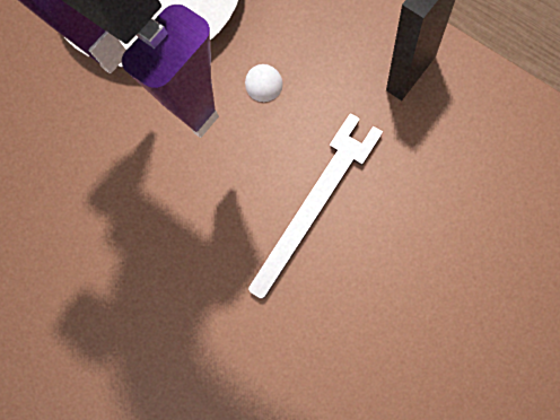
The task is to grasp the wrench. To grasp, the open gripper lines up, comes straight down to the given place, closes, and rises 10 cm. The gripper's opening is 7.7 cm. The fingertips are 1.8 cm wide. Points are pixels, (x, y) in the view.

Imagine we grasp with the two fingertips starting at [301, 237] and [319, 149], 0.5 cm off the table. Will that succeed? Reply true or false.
false
